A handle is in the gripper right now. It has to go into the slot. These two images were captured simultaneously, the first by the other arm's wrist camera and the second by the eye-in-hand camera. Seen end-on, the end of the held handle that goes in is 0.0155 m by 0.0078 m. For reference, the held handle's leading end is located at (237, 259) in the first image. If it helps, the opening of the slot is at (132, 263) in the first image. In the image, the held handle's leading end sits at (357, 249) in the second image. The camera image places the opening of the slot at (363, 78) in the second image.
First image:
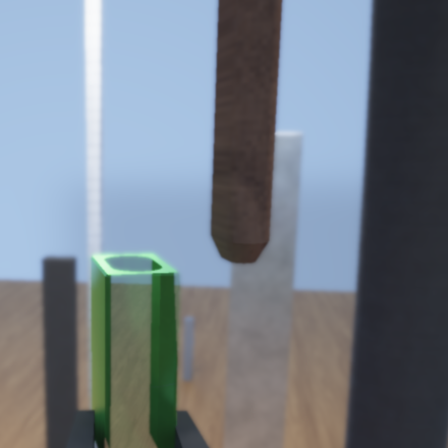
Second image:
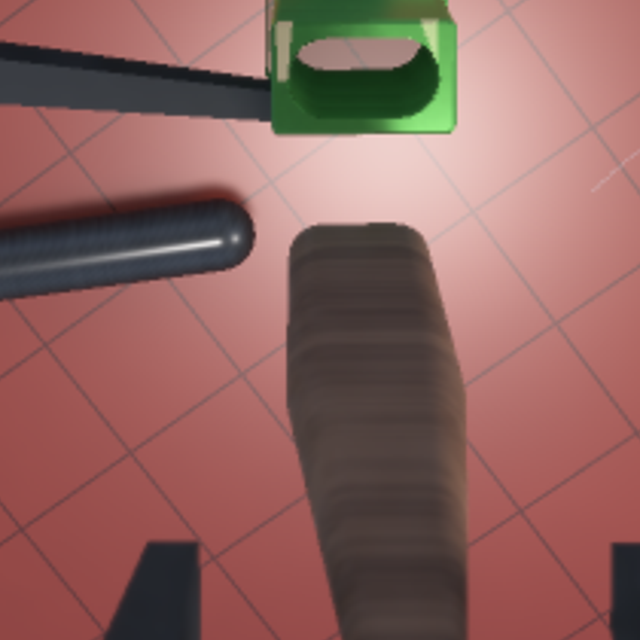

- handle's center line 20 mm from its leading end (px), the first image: (242, 146)
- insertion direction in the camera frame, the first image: [0.01, 0.97, 0.24]
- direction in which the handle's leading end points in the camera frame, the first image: [0.01, 0.97, 0.23]
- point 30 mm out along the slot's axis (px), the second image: (371, 129)
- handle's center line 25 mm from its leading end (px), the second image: (365, 309)
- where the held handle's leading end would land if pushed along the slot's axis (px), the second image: (357, 248)
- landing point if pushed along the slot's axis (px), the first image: (237, 260)
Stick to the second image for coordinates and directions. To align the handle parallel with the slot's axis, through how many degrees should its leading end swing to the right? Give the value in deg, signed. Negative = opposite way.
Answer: 0
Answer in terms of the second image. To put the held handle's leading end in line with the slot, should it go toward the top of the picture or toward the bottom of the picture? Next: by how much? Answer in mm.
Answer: 19.3 mm up
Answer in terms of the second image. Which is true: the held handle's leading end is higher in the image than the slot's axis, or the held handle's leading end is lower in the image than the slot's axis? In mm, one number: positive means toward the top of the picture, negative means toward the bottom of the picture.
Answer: -19.3
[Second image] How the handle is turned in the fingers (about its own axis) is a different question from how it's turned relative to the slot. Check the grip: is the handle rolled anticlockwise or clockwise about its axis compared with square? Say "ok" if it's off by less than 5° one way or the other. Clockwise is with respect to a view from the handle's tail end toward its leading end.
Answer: ok
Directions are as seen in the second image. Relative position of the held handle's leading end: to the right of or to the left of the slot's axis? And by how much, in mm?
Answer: 0.3 mm left
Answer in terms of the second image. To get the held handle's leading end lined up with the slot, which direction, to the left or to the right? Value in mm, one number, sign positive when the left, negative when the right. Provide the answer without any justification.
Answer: -0.3
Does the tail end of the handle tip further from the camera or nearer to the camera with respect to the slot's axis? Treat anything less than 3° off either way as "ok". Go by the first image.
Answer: ok
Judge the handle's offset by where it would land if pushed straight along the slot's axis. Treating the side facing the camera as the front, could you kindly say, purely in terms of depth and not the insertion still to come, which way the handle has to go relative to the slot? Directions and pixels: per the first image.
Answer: Toward the front
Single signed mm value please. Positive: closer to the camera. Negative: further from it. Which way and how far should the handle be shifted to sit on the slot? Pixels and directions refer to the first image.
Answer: 4.5
